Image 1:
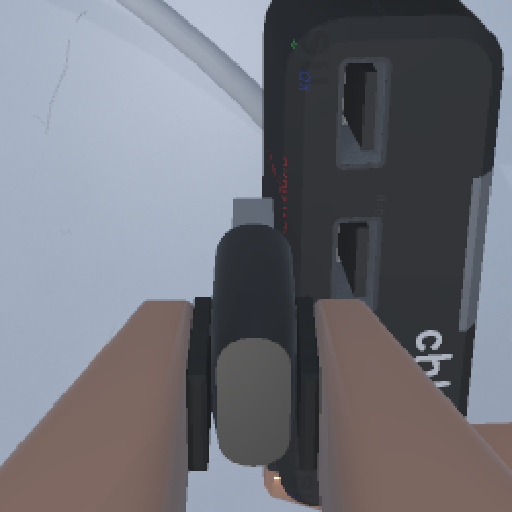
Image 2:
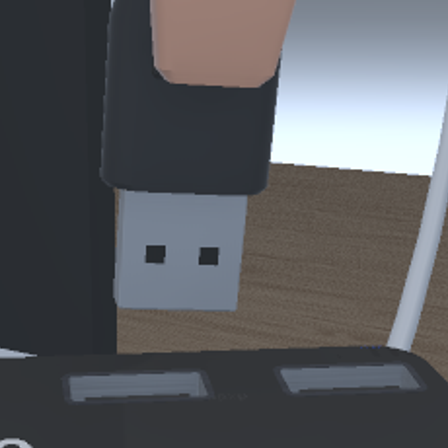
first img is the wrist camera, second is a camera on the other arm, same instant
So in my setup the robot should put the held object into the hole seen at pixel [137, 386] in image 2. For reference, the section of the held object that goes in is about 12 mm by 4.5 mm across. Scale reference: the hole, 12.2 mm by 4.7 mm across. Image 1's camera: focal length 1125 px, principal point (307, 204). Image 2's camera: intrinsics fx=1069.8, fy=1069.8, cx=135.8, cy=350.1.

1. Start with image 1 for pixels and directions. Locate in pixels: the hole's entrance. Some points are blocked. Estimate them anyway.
(355, 266)
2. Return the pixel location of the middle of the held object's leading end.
(253, 244)
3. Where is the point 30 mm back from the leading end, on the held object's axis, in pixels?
(253, 383)
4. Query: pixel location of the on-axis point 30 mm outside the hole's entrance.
(417, 416)
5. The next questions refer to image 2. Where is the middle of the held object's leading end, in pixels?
(174, 304)
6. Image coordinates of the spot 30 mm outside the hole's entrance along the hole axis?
(145, 49)
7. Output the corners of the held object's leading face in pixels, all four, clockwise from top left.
(112, 296), (227, 299), (236, 312), (117, 309)
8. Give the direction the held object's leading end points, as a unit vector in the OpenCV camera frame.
[-0.07, 0.94, 0.32]
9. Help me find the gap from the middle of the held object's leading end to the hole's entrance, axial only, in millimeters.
2.4 mm
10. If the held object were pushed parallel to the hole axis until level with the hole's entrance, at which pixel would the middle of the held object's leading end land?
(173, 325)
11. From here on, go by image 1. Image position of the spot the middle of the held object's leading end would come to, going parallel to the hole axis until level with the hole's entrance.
(251, 234)
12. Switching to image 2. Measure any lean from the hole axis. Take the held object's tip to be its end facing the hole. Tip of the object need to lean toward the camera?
No
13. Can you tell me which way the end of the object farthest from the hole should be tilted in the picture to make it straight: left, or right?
Left
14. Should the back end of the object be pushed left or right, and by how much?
Left, 2.3°
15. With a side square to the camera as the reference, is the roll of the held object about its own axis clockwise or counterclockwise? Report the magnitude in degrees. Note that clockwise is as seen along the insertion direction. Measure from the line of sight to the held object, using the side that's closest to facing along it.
counterclockwise, 10.3 degrees
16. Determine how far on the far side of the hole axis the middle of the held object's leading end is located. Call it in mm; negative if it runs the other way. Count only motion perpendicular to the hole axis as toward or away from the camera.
13.4
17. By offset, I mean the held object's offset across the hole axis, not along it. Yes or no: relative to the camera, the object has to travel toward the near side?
Yes
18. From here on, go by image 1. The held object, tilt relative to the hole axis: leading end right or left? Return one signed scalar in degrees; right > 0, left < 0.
5.6
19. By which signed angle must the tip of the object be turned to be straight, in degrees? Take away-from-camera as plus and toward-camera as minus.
-5.3°
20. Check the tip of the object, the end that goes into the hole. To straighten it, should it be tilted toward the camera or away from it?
Toward the camera
